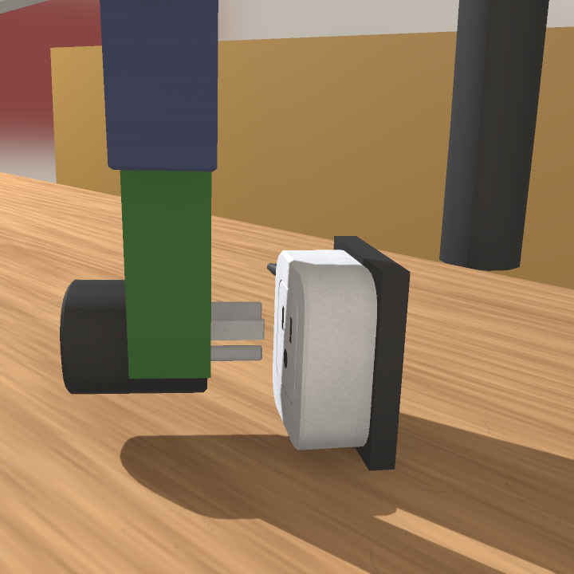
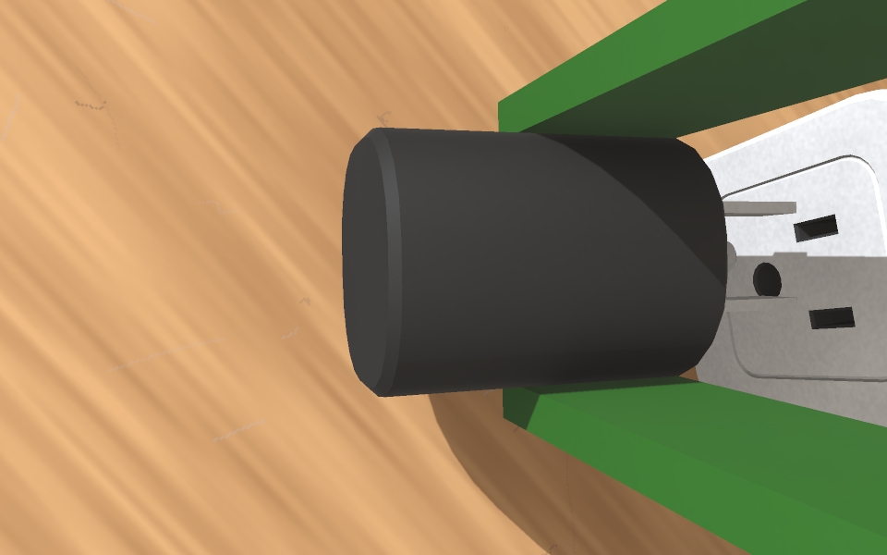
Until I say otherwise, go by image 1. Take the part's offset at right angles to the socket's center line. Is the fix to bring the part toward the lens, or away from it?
Toward the lens, 4 mm.
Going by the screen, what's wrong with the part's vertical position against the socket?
It's high
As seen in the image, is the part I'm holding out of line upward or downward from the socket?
upward
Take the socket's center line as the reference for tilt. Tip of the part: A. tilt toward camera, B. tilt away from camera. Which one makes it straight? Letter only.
B
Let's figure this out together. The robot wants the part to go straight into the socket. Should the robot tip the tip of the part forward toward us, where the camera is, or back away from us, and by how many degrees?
Back away from us, 5 degrees.
